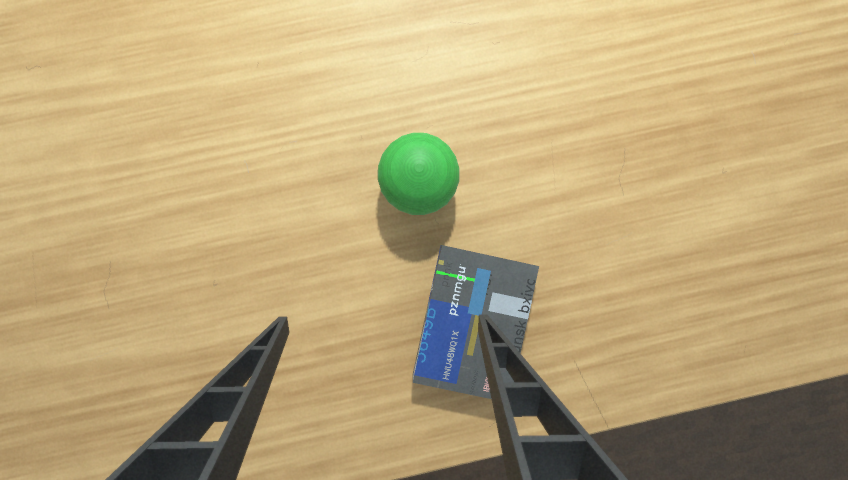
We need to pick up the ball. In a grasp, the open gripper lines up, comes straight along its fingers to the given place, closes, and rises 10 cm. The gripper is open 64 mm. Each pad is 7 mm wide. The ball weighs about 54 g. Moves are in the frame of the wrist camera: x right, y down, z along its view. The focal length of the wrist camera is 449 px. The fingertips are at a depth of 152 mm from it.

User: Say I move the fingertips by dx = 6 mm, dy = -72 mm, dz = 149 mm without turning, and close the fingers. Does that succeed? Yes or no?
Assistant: Yes

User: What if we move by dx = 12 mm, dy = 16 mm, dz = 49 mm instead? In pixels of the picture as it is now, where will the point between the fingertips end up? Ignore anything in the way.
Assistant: (420, 339)

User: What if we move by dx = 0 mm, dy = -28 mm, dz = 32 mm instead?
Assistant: (390, 240)

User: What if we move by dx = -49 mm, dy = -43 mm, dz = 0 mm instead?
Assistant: (238, 195)

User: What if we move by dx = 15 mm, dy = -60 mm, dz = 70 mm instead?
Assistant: (427, 174)
